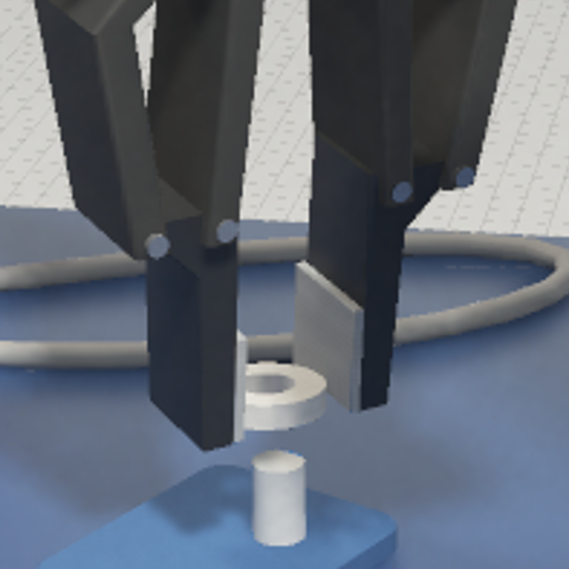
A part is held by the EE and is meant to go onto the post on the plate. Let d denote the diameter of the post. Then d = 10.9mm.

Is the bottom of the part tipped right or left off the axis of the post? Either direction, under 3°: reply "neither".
neither
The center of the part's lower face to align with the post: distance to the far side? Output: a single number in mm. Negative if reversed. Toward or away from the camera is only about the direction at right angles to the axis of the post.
-4.1
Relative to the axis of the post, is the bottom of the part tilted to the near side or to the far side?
Near side
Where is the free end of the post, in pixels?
[278, 461]
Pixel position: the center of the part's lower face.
[265, 409]
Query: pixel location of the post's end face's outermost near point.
[278, 472]
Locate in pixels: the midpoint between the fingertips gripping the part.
[268, 401]
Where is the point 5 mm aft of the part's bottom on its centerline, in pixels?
[265, 386]
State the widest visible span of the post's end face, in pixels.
53
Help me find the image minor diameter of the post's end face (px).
23
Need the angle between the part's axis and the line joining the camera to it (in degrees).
69
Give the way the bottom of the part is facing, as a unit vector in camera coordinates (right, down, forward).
[0.01, 0.96, 0.28]
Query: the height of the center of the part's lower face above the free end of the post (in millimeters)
9.9
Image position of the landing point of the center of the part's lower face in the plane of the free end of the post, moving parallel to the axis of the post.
[266, 452]
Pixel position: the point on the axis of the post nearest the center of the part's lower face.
[277, 417]
